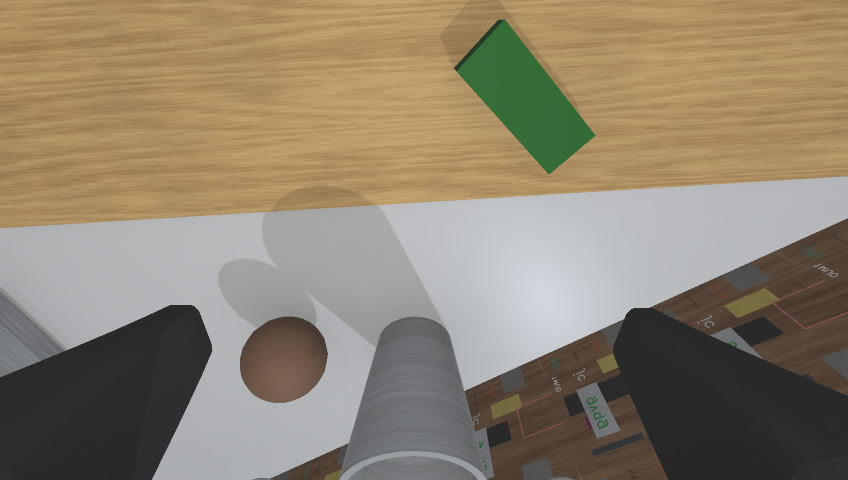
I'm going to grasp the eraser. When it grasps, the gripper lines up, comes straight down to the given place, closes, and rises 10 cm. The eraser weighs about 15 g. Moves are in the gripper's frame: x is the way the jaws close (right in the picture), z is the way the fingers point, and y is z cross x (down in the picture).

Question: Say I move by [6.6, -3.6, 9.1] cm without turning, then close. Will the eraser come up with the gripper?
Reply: Yes.
